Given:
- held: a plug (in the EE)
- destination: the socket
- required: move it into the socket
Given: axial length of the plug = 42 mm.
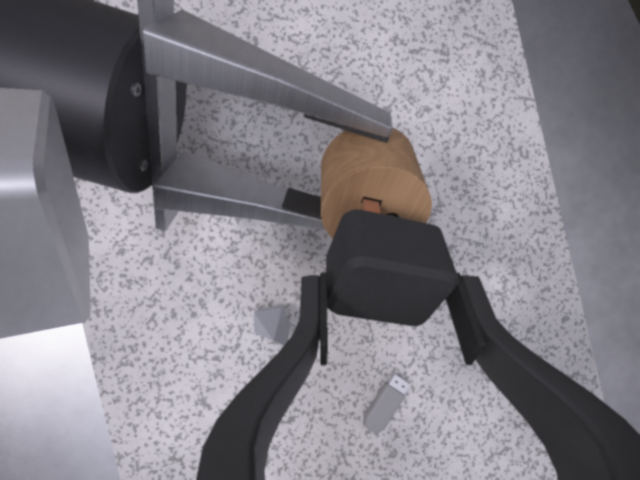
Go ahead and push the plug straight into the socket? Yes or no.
Yes. It's lined up and straight, so push it straight in.
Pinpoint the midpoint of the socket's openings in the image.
[377, 215]
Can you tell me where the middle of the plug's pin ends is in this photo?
[376, 215]
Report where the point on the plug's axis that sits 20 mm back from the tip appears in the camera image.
[382, 250]
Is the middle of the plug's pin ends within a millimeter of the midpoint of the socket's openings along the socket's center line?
yes
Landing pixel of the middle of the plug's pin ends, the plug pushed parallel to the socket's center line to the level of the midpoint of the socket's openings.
[376, 215]
